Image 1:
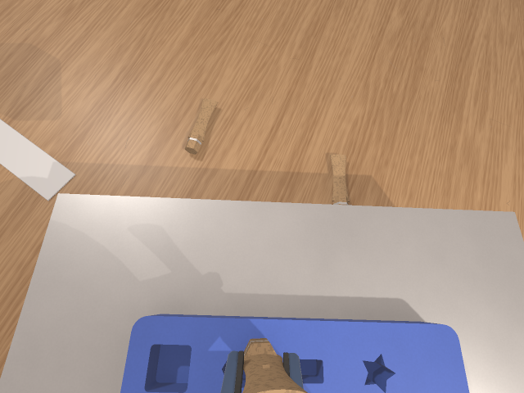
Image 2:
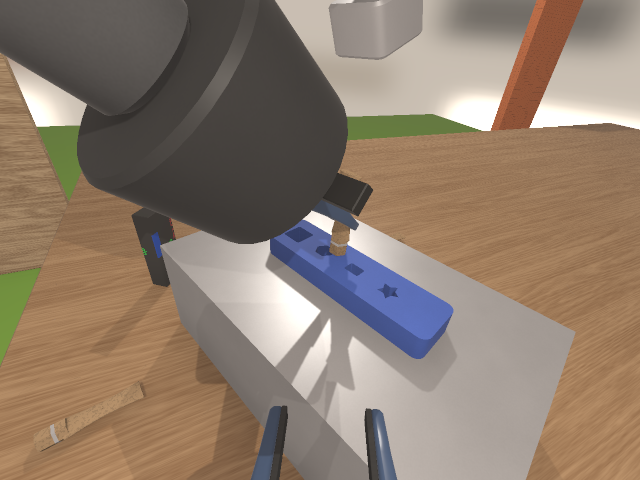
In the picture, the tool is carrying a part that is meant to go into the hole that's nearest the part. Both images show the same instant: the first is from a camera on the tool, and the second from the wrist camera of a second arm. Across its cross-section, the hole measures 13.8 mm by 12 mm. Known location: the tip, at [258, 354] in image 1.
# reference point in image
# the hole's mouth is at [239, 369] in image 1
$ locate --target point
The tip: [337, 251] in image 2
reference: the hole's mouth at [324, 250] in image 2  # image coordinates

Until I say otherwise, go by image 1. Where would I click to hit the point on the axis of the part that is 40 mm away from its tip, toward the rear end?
[267, 379]
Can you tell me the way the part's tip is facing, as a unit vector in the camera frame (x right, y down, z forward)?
[-0.08, 0.36, 0.93]
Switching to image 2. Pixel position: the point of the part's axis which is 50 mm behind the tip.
[348, 186]
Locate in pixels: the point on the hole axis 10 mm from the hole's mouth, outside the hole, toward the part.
[325, 239]
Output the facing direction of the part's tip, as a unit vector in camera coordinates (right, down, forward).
[-0.12, 0.82, 0.56]
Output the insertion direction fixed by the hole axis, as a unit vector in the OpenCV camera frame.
[-0.07, 0.83, 0.55]
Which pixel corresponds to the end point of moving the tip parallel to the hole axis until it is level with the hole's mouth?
[337, 252]
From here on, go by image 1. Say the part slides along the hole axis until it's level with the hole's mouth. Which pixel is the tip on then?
[258, 353]
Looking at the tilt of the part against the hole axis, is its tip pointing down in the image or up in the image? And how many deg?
down, 1 degree
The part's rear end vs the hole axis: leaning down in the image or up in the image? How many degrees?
up, 1 degree
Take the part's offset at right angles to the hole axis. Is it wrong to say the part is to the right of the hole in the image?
No
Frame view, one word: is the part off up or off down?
up
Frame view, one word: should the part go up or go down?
down
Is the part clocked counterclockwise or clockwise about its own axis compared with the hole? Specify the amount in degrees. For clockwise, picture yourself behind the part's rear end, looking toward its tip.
counterclockwise, 3 degrees
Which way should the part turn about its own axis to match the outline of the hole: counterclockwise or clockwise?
clockwise
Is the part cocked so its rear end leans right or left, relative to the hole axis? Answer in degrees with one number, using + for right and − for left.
2
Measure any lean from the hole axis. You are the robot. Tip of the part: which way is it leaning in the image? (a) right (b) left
b
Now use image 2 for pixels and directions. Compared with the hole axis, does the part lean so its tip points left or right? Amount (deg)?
left, 2 degrees
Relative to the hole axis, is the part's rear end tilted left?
no
